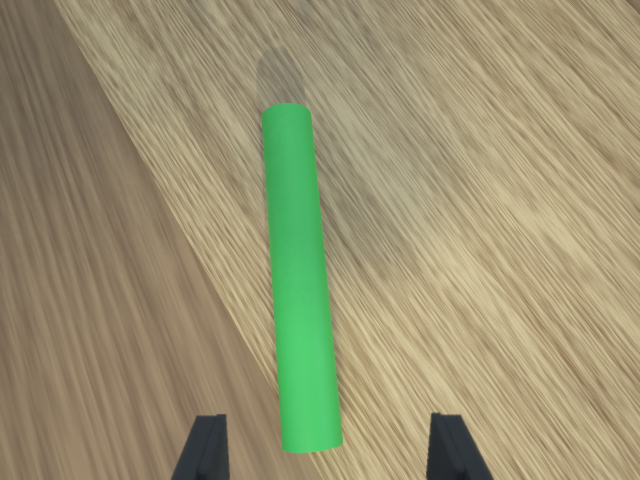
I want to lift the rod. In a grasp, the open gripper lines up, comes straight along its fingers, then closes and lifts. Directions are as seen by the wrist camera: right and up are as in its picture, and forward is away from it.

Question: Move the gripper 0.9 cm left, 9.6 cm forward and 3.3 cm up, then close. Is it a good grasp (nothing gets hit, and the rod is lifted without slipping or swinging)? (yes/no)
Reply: no

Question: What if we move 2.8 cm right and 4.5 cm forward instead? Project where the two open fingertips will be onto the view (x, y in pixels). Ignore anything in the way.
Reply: [339, 381] and [476, 381]

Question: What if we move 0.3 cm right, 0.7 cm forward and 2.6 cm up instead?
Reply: [246, 327] and [432, 326]

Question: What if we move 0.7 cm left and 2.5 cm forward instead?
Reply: [223, 404] and [383, 403]
